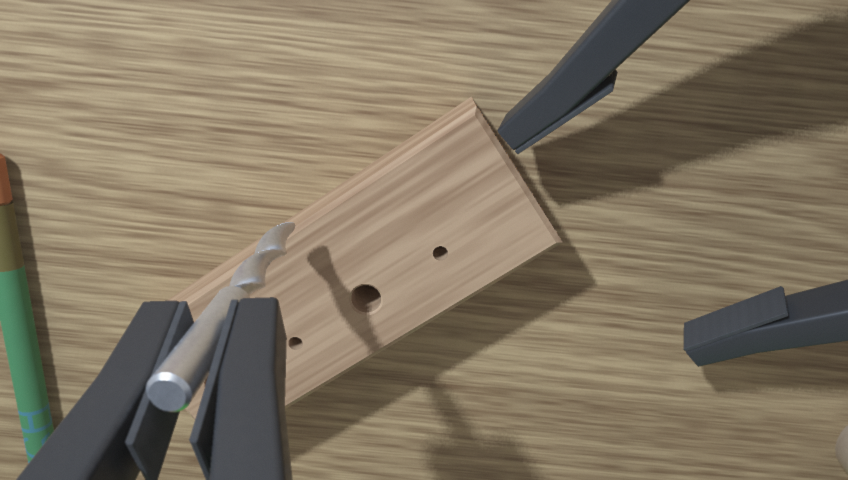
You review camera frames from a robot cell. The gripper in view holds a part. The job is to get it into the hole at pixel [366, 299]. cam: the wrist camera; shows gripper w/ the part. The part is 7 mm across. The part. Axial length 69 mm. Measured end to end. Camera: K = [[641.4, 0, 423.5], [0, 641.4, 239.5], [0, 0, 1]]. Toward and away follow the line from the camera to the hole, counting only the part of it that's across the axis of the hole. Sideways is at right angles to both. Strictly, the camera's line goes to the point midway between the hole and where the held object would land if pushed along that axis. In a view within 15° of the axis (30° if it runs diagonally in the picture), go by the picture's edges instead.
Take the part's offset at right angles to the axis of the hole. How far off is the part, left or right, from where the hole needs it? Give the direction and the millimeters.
26.6 mm left
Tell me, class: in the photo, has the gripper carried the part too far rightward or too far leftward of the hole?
It has carried it too far leftward.
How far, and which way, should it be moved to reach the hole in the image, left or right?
26.6 mm right
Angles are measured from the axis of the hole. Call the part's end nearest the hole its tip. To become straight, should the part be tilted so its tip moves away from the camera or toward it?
It should be tilted so its tip moves away from the camera.
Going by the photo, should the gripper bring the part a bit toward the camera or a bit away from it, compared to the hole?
A bit away from the camera, 12.9 mm.
